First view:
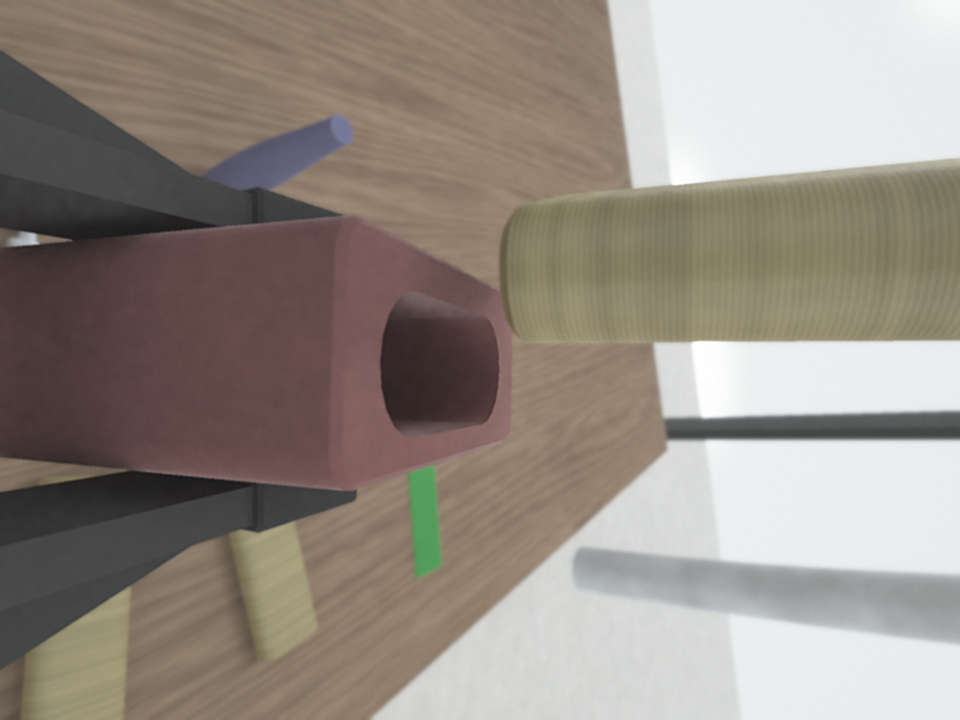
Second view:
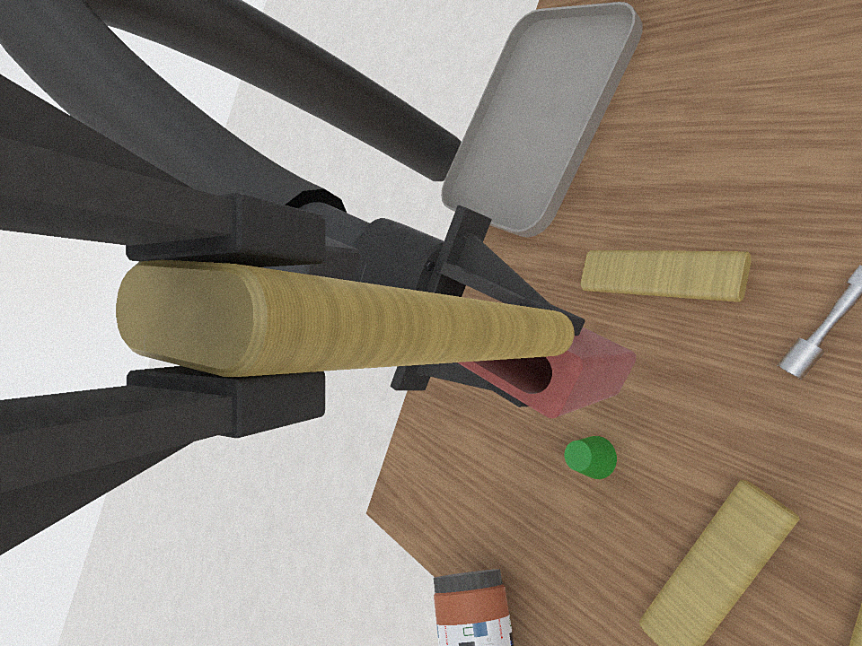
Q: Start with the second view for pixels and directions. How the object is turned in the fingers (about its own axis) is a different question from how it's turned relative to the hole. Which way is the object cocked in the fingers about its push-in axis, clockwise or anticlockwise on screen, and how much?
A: clockwise, 5°
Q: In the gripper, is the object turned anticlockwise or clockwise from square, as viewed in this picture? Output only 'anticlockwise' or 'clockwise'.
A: clockwise
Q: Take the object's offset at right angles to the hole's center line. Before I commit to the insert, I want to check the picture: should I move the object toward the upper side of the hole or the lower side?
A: Move it toward the lower side in the picture.
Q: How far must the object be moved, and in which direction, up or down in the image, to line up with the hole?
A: 10 mm down
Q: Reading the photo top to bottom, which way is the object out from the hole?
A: Toward the top
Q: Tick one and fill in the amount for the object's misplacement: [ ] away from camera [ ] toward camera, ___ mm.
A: Toward camera, 11 mm
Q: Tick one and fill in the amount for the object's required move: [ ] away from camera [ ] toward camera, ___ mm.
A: Away from camera, 11 mm
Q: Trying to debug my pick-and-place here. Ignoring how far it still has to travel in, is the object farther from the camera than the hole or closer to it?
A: Closer
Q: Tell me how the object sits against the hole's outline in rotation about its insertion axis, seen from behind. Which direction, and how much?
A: Counterclockwise, 20 degrees
